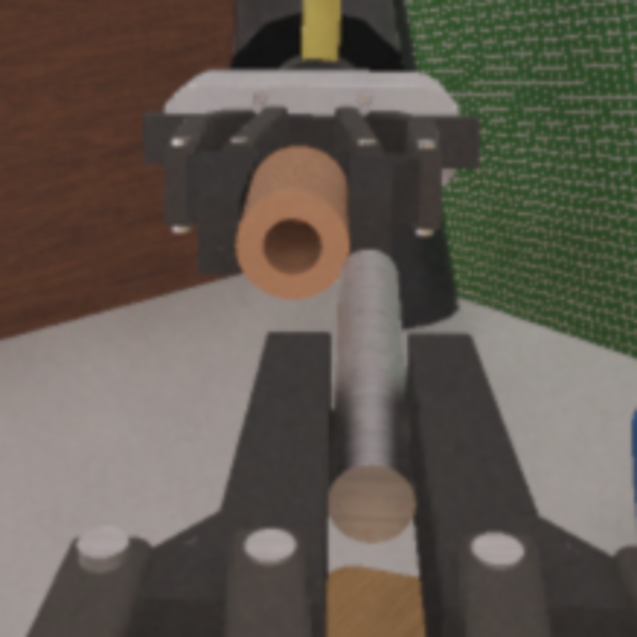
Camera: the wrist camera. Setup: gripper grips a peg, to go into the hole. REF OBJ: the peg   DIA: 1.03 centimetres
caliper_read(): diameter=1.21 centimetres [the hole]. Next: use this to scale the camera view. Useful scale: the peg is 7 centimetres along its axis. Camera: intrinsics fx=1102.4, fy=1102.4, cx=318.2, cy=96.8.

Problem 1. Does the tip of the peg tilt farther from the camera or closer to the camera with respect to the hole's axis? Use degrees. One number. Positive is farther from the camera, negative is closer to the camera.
0
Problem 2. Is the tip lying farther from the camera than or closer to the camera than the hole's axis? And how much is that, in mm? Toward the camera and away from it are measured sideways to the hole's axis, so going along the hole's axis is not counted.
4.2 mm closer
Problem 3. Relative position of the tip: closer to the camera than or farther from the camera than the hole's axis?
closer
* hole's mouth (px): [292, 246]
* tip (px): [368, 276]
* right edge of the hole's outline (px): [322, 247]
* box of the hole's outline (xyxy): [262, 218, 322, 274]
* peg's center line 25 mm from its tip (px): [369, 336]
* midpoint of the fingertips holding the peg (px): [368, 389]
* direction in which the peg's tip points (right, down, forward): [0.04, -0.22, 0.98]
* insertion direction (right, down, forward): [0.02, -0.22, 0.98]
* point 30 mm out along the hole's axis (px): [284, 306]
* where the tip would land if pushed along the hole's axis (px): [365, 229]
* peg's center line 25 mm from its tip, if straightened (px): [372, 336]
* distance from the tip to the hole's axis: 15.2 mm
